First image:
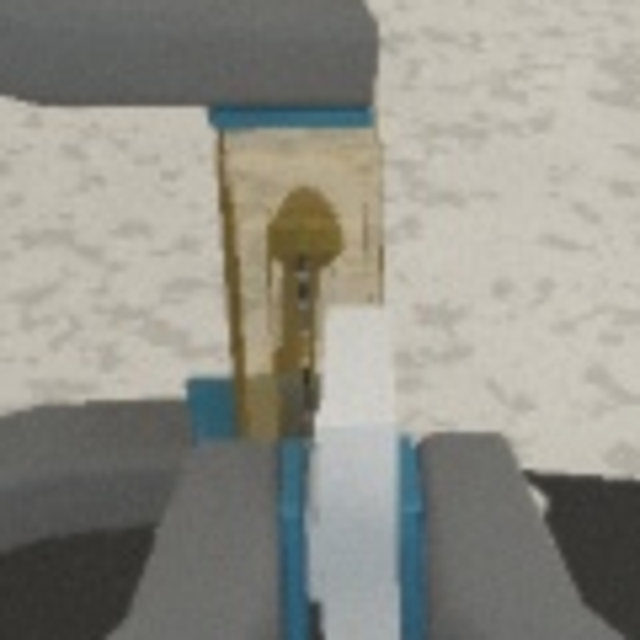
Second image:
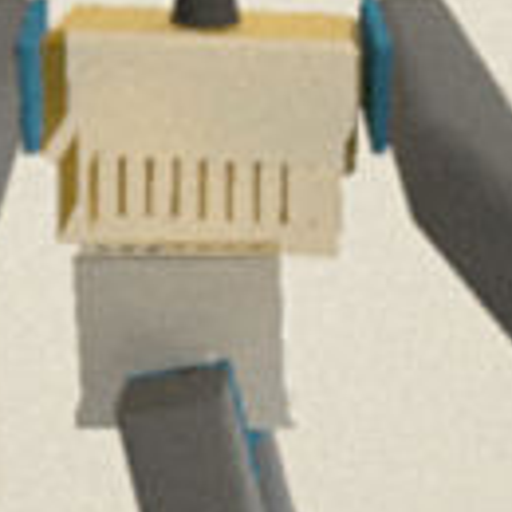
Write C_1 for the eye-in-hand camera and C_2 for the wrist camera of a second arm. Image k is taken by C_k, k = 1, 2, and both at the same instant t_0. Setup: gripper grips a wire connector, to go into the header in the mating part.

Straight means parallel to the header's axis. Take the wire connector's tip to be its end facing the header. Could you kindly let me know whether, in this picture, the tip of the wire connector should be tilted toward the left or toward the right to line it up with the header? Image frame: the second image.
The tip should be tilted toward the right.
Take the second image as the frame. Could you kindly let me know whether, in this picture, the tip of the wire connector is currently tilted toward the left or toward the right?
The tip is tilted toward the left.
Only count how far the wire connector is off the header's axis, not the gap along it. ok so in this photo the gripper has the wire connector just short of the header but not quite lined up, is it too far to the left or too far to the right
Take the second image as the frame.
too far to the left
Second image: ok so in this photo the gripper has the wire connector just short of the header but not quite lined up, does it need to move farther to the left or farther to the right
farther to the right
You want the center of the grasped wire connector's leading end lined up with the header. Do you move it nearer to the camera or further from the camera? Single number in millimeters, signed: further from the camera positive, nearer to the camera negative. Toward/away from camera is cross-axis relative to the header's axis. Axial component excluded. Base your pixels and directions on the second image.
-5
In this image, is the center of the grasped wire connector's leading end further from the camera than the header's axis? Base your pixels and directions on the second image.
yes
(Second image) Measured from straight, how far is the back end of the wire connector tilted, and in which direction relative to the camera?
2.5°, toward the camera
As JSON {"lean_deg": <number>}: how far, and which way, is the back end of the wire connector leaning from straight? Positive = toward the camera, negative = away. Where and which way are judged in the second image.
{"lean_deg": 2.5}
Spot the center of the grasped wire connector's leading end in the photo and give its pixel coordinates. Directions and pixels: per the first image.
(363, 426)
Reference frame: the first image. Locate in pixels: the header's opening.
(305, 371)
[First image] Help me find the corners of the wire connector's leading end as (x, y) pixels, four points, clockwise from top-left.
(327, 305), (392, 305), (396, 538), (335, 538)
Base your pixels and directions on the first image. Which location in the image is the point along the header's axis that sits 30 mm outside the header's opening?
(304, 593)
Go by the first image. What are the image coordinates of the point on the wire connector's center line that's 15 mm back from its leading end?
(360, 523)
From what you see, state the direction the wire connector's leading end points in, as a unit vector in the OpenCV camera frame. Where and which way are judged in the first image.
[0.00, -0.47, 0.88]
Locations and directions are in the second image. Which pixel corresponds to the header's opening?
(202, 231)
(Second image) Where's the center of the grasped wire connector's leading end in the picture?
(178, 248)
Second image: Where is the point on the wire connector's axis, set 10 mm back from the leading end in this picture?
(182, 330)
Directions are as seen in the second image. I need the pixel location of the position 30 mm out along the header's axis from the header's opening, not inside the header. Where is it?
(198, 478)
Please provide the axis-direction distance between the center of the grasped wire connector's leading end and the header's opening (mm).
4
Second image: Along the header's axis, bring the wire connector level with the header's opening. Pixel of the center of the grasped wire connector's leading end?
(178, 213)
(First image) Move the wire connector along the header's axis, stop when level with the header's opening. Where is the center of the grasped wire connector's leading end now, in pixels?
(361, 399)
